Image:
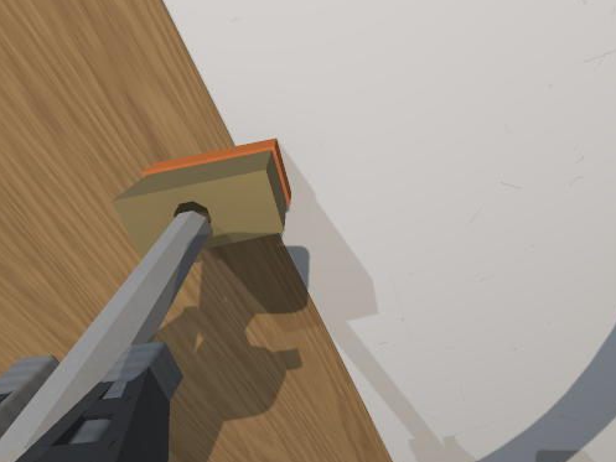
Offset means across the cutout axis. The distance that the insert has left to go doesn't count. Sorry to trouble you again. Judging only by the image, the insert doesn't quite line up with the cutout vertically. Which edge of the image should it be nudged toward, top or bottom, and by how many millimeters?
Top, 2.1 mm

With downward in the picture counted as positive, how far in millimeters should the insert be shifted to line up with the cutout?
-2.1 mm

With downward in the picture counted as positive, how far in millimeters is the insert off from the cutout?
+2.1 mm
